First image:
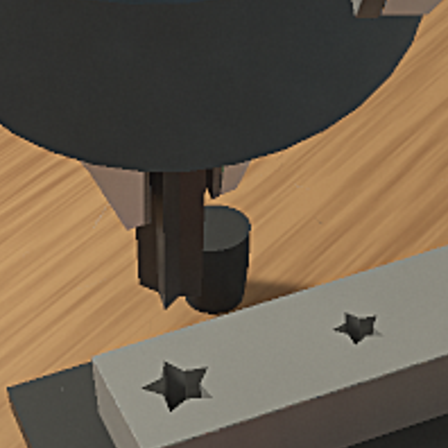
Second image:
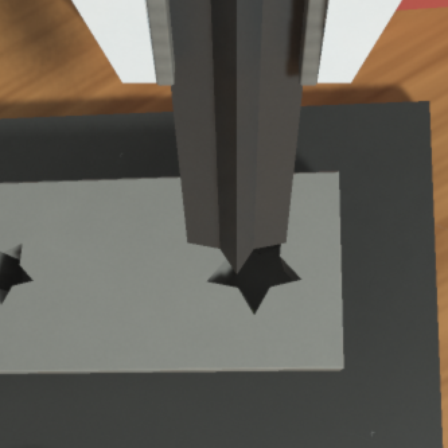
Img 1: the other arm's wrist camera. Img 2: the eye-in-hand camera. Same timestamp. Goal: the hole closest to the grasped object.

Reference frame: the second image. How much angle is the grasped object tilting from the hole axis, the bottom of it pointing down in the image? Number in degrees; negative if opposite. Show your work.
Bottom at (236, 232)
30 mm back along its center line: (236, 105)
If it were straight, that would be at (212, 185)
The difference has a component of 84.2 px up in the image
At about 8.01 px/mm, that's 84.2 / 8.01 = 10.5 mm
Its top leans asin(10.5 / 30) = 20° that way, so its bottom points down in the image
Final answer: 20
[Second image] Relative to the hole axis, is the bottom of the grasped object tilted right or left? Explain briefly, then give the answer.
Bottom at (236, 232)
30 mm back along its center line: (236, 105)
If it were straight, that would be at (212, 185)
The difference has a component of 22.4 px right
At about 8.19 px/mm, that's 22.4 / 8.19 = 2.7 mm
Its top leans asin(2.7 / 30) = 5° that way, so its bottom points left
Final answer: Left
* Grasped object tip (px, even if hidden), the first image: (172, 283)
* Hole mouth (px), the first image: (179, 385)
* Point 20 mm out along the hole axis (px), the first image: (175, 328)
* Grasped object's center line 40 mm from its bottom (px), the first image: (171, 191)
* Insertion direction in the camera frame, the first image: [0.15, 0.76, 0.64]
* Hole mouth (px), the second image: (253, 265)
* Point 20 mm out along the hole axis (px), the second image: (244, 248)
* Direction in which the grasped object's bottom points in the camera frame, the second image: [0.00, 0.46, 0.89]
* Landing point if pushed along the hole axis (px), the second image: (253, 264)
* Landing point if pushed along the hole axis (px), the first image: (179, 385)
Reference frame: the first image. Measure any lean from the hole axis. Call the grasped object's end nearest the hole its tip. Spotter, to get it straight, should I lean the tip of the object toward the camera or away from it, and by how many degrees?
Toward the camera, 21°
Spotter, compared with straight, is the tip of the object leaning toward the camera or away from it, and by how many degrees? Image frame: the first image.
Away from the camera, 21°
